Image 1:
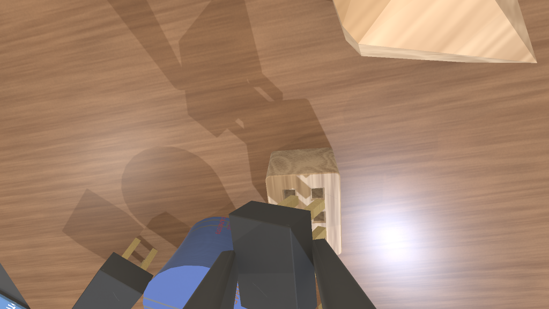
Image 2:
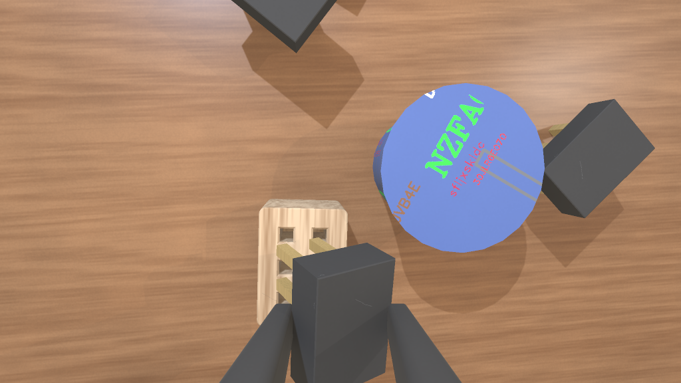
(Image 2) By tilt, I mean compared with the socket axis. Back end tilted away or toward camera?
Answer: away
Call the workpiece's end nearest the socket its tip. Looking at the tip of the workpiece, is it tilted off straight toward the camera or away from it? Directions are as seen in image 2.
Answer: Toward
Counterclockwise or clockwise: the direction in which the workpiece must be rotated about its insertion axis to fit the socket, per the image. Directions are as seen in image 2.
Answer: clockwise
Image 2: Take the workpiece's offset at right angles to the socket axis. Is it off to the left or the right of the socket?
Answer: left
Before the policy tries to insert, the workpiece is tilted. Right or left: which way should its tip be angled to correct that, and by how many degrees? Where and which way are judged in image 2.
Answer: Right, 29 degrees
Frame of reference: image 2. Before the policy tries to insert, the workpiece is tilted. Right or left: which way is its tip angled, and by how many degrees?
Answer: Left, 29 degrees
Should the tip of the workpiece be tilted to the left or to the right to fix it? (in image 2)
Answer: The tip should be tilted to the right.
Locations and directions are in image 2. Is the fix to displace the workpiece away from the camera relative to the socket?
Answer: No
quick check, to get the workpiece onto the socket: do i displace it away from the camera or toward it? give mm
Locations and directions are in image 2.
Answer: toward the camera, 1 mm
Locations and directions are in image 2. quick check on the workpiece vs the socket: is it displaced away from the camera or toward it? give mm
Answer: away from the camera, 1 mm
